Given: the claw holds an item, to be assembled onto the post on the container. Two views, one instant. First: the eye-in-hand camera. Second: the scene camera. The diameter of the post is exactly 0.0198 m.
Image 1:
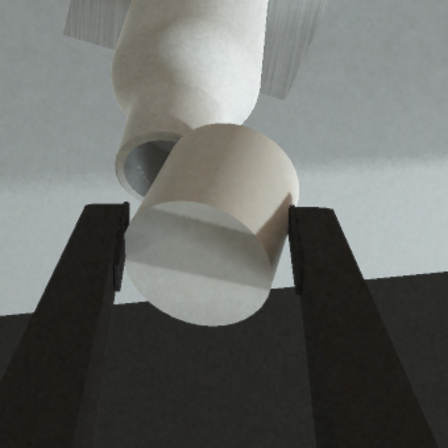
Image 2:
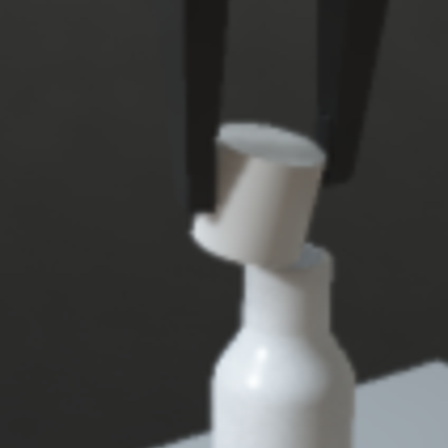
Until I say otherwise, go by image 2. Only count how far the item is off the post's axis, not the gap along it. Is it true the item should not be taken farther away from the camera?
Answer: No
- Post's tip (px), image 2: x=288, y=255
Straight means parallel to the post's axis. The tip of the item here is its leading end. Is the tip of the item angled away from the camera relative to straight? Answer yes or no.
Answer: yes
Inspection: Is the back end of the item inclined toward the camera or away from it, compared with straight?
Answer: The back end is inclined 3° toward the camera.
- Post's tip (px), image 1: x=165, y=173
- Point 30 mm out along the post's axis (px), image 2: x=292, y=129
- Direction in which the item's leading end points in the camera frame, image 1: [0.27, -0.48, 0.84]
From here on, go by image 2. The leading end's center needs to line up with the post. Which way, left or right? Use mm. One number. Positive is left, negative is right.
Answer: -9.7
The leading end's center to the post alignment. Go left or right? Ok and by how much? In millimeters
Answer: Right, 9.7 mm
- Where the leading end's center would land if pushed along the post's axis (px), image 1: x=234, y=162
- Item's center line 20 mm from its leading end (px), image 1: x=203, y=248
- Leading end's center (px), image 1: x=232, y=181
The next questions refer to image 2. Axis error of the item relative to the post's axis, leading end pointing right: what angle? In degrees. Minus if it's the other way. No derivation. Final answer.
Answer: -12
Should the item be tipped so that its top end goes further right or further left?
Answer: left
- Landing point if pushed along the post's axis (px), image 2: x=245, y=267
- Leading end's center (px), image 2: x=245, y=245
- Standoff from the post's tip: 5.4 mm
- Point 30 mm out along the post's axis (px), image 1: x=140, y=294
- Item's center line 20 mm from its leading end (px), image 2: x=266, y=163
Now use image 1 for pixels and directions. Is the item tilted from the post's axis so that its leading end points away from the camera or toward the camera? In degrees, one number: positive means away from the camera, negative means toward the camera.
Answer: 7
